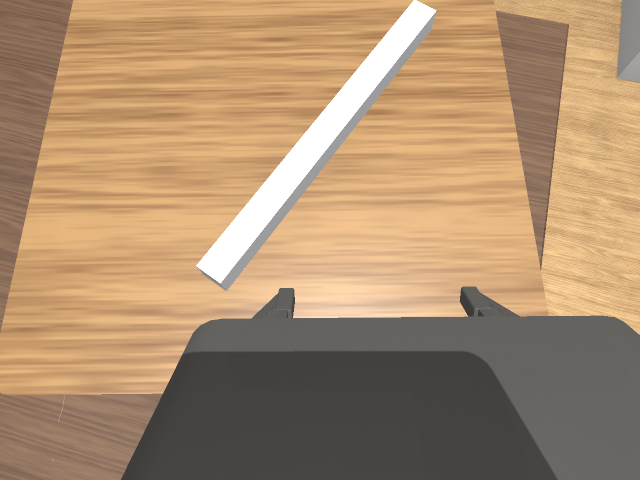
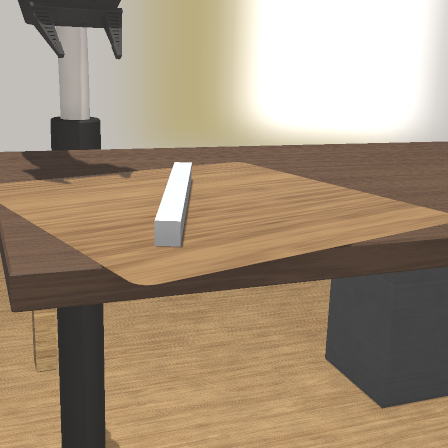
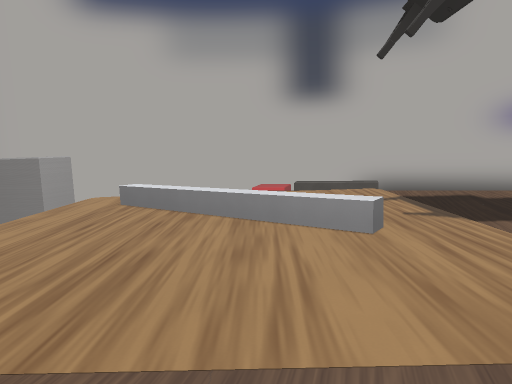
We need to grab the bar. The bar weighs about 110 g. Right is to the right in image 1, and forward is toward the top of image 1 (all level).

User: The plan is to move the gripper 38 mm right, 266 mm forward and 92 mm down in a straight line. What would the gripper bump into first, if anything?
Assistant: Nothing
